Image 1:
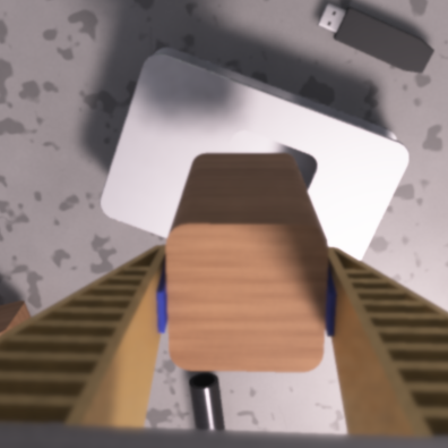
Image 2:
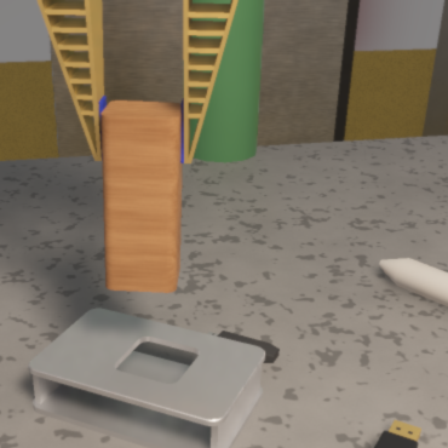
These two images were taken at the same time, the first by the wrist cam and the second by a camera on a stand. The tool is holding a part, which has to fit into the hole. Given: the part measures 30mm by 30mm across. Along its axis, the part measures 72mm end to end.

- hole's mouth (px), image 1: [262, 184]
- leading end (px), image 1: [243, 204]
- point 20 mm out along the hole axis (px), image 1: [263, 202]
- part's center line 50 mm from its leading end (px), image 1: [245, 261]
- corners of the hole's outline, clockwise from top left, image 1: [235, 126], [322, 158], [286, 239], [204, 209]
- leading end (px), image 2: [143, 276]
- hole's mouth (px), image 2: [157, 358]
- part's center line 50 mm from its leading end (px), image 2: [143, 164]
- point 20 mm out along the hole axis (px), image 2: [157, 320]
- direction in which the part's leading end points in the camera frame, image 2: [-0.03, 0.90, 0.43]
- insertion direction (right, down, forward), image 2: [-0.01, 0.88, 0.48]
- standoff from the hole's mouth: 38.9 mm
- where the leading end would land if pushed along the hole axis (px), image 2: [145, 351]
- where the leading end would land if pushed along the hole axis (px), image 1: [244, 169]

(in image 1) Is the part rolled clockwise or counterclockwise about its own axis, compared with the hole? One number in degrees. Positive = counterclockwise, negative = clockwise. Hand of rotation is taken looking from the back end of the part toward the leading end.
21

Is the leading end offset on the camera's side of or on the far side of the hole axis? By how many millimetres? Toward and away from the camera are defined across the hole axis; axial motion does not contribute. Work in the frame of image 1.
camera's side, 5.6 mm

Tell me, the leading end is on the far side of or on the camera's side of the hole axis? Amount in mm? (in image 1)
camera's side, 5.6 mm

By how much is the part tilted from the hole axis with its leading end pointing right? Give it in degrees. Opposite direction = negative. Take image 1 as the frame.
-1

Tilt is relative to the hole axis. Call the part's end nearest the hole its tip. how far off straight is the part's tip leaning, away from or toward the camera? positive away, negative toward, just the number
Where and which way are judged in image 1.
+3°

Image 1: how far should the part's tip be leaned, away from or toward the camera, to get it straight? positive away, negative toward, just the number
-3°

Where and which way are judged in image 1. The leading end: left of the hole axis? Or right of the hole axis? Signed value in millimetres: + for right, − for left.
-6.0

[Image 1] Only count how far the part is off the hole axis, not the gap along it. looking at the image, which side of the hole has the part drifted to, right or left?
left

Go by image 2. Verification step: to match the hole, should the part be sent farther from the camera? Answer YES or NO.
NO

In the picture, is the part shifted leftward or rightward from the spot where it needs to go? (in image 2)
It's shifted leftward.

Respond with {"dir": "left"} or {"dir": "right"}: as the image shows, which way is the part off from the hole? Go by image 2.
{"dir": "left"}

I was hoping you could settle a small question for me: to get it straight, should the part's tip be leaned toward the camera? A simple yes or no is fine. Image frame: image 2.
No

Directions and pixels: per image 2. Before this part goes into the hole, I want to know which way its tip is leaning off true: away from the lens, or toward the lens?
Toward the lens
